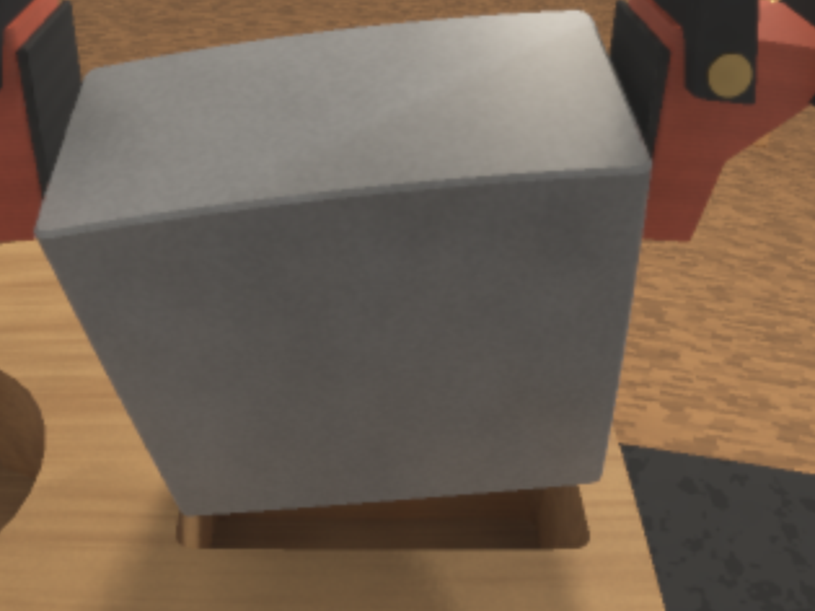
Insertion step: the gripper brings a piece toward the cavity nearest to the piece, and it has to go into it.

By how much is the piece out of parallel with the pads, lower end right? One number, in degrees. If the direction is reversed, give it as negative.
8
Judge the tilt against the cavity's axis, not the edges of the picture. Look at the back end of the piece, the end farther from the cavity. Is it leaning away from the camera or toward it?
Toward it
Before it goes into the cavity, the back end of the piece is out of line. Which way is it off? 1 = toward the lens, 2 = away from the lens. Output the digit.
1
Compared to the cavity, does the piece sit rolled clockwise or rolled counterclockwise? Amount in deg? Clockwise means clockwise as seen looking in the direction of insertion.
0°
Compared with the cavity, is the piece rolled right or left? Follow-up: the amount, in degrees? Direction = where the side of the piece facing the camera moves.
0°
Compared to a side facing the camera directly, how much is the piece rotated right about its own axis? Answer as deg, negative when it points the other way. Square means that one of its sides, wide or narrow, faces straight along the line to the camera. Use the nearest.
-5
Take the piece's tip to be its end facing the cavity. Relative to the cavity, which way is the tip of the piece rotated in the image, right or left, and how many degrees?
Right, 7 degrees
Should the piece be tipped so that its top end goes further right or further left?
right
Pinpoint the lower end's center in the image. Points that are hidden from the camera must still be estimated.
(384, 414)
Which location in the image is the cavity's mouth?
(382, 471)
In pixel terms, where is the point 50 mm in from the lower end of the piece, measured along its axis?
(338, 136)
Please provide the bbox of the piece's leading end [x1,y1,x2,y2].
[183, 322, 599, 515]
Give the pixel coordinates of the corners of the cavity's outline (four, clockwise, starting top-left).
(198, 403), (559, 405), (593, 549), (172, 547)
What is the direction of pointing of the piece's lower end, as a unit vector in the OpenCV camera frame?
[0.13, 0.55, 0.83]
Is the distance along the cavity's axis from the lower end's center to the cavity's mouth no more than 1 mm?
no
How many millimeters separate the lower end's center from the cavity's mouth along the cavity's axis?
12.9 mm
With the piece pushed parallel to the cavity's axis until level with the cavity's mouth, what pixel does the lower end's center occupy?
(382, 476)
